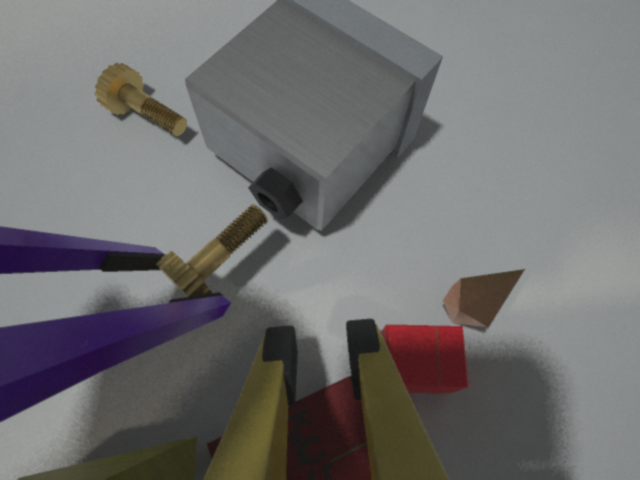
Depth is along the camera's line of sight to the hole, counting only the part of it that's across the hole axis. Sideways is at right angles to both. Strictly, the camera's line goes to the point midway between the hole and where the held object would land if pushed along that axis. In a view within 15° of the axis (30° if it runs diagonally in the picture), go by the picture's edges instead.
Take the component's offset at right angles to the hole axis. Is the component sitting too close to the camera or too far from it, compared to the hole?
Too close

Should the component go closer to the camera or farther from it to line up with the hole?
Farther

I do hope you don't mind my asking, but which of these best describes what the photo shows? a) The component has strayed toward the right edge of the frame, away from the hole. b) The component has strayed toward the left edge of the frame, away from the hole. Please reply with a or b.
a

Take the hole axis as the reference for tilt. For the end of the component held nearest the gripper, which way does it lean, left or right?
left

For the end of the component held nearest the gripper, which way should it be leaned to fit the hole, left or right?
right

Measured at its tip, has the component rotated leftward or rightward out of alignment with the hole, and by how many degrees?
Rightward, 4°
